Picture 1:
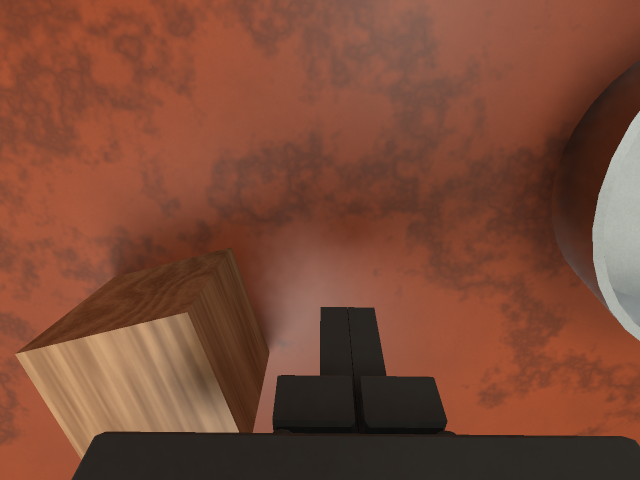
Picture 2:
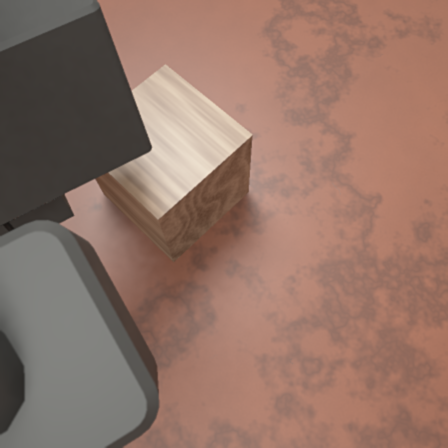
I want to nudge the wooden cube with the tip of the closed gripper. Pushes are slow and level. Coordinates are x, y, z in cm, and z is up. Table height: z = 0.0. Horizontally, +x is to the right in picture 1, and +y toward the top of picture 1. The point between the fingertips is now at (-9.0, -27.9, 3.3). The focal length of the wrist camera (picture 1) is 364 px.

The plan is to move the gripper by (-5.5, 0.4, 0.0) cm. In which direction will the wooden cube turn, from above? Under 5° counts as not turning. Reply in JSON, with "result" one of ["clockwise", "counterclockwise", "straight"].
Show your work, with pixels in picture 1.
The push goes from (346, 317) to (185, 307).
In picture 1, it goes mostly left.
The center of mass is at (171, 353). Projected to the push's height, it's at (164, 363).
The push's line passes above the center of mass.
Pushing left, above the center of mass, turns it counterclockwise.
Answer: {"result": "counterclockwise"}

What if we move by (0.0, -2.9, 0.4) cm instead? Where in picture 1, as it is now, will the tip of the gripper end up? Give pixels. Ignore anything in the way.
(345, 394)

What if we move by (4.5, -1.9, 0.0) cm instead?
(469, 364)

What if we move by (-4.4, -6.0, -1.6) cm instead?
(240, 420)

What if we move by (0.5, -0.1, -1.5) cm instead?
(357, 301)

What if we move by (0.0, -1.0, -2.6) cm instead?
(341, 307)

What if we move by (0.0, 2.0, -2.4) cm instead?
(343, 241)

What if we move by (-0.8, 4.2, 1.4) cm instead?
(322, 210)
